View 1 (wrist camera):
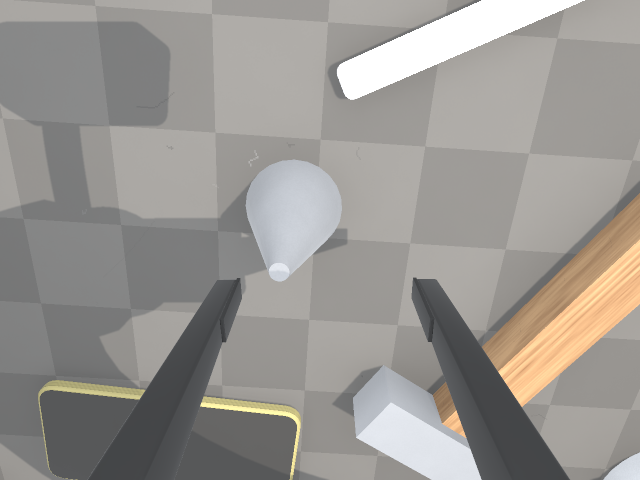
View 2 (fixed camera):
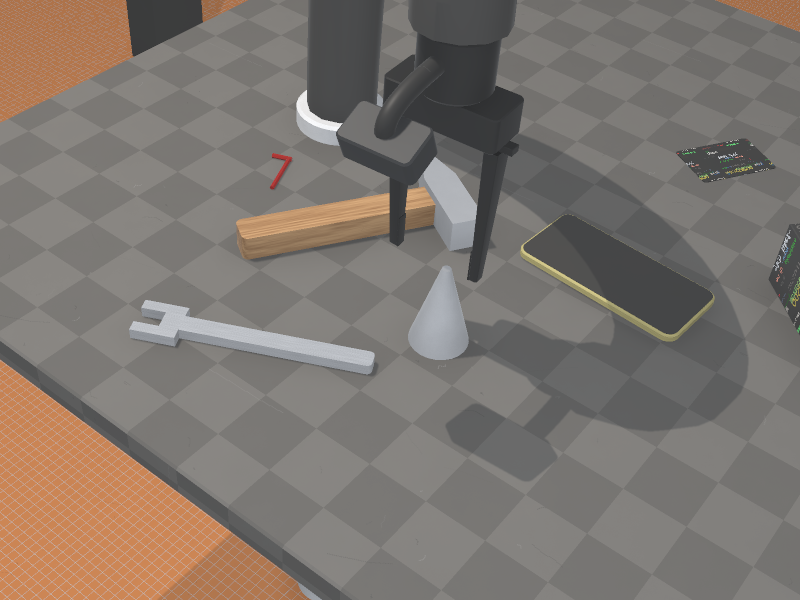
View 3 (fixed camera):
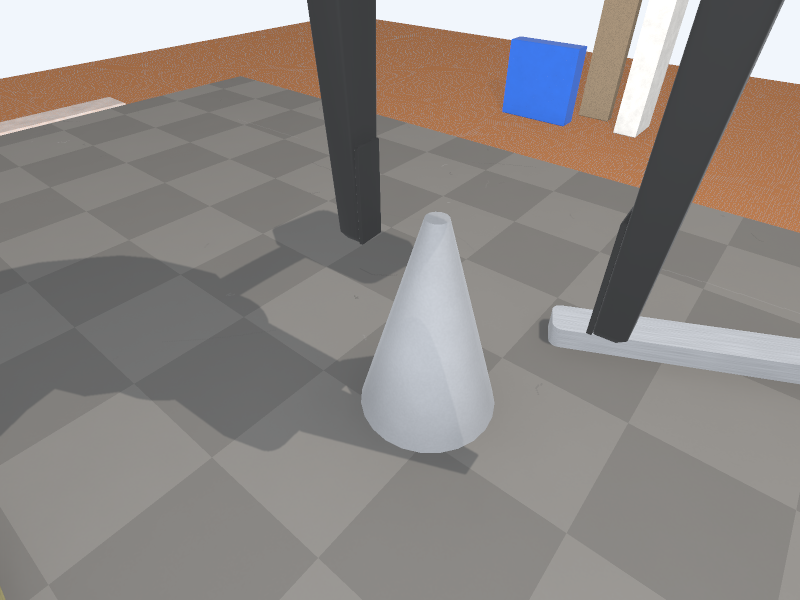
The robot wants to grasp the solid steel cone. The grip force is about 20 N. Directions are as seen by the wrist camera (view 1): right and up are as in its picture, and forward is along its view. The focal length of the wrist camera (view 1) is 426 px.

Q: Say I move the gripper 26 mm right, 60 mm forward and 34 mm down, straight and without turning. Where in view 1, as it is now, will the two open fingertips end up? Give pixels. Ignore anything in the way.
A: [313, 339] and [437, 339]

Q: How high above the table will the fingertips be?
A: 24 mm

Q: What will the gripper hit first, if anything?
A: Nothing
